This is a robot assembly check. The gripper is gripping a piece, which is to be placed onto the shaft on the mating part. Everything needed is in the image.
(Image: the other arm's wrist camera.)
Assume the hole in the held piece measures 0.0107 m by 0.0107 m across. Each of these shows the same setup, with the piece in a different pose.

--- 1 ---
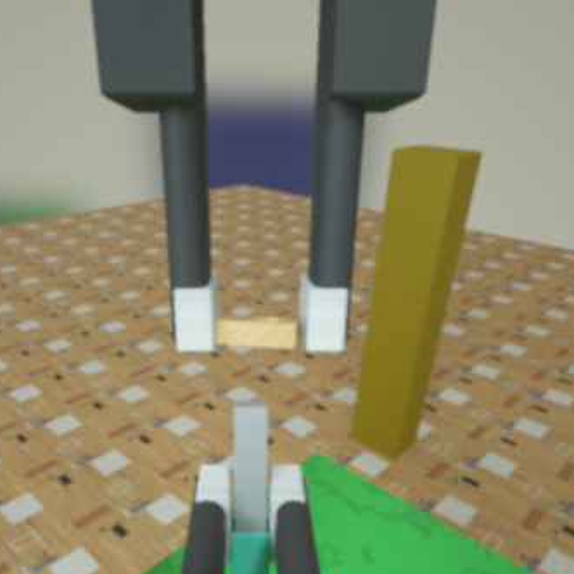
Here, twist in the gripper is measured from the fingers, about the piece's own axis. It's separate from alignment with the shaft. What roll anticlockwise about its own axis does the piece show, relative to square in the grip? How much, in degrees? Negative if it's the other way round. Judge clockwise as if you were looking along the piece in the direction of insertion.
-8
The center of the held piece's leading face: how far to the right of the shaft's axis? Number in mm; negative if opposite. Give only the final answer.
2.6
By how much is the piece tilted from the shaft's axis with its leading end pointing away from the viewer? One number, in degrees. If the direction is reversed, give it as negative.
1

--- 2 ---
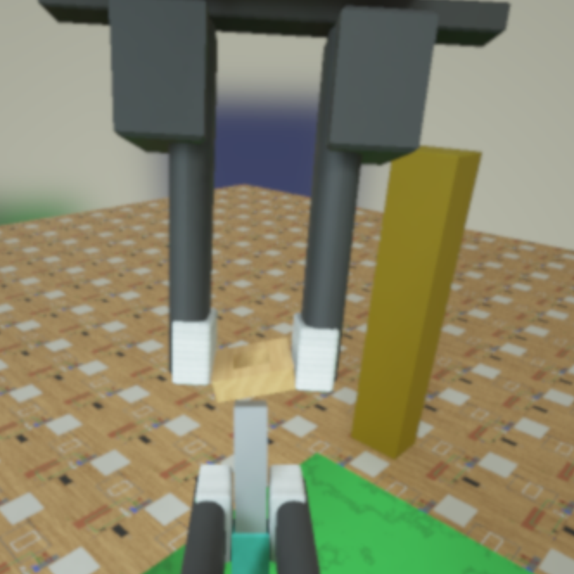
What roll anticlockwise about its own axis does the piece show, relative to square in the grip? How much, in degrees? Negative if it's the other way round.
2
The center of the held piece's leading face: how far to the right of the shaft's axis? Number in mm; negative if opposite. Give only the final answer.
1.5
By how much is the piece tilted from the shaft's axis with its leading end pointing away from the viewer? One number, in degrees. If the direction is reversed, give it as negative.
16

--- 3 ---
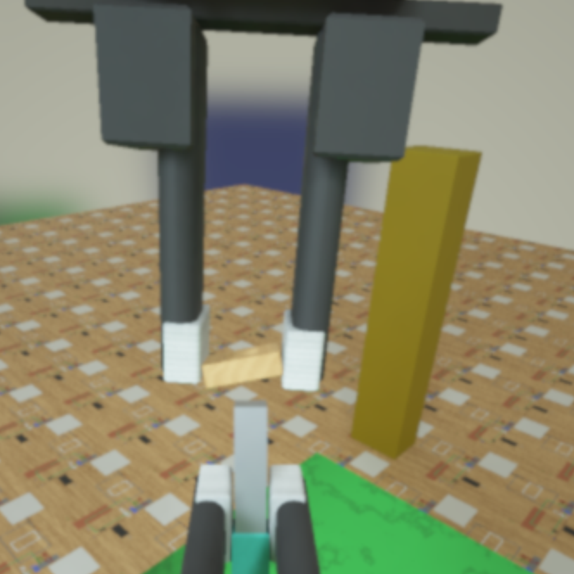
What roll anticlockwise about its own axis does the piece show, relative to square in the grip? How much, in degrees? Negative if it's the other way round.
1
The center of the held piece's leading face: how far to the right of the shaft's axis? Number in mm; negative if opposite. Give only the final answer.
-1.5
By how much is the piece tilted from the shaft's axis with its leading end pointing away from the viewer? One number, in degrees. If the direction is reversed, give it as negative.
0

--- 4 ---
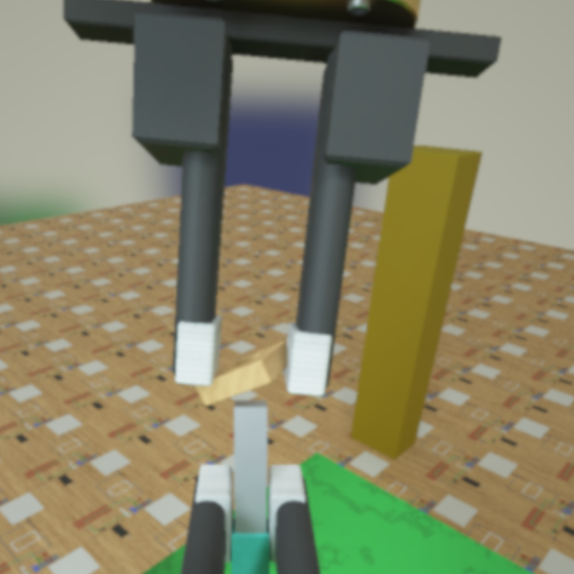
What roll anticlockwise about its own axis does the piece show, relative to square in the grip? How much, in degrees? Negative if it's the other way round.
-23
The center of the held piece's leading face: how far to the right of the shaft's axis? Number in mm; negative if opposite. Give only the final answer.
0.0
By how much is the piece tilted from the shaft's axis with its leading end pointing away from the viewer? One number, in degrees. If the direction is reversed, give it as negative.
-1

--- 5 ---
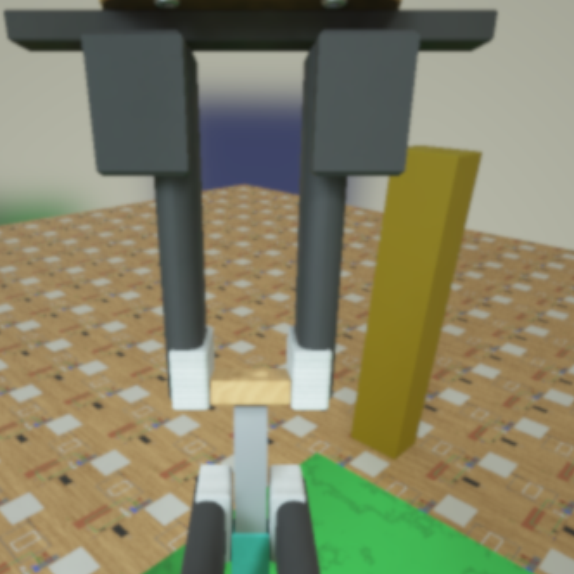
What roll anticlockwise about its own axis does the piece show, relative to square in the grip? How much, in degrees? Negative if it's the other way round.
0
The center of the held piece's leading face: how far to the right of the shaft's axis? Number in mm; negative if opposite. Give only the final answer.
0.0
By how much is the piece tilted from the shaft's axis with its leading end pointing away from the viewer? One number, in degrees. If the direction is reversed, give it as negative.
0
